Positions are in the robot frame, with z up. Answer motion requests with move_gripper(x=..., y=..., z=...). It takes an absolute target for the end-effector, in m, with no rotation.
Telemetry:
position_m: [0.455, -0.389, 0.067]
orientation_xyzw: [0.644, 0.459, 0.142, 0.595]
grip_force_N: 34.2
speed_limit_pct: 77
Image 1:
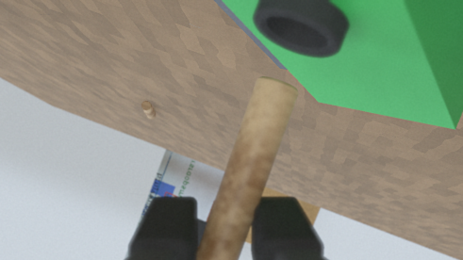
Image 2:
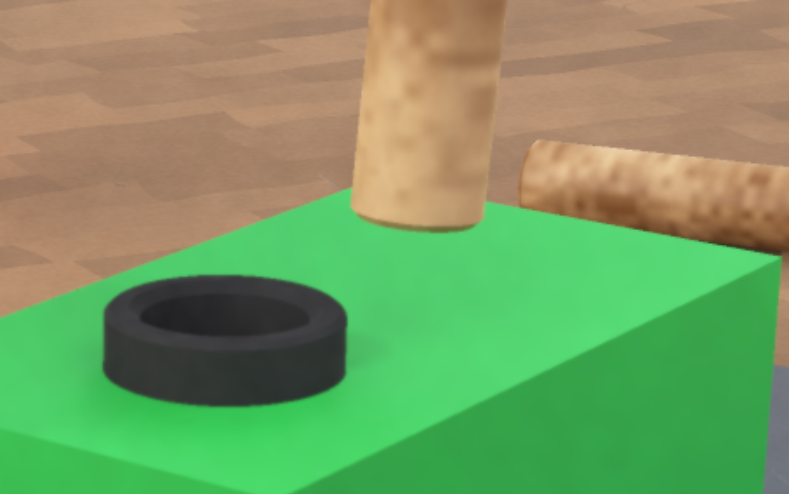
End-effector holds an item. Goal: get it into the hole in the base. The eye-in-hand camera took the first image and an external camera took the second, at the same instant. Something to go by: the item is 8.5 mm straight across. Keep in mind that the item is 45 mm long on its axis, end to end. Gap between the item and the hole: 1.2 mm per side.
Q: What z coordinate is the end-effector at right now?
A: 0.067 m

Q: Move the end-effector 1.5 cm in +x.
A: move_gripper(x=0.470, y=-0.389, z=0.067)
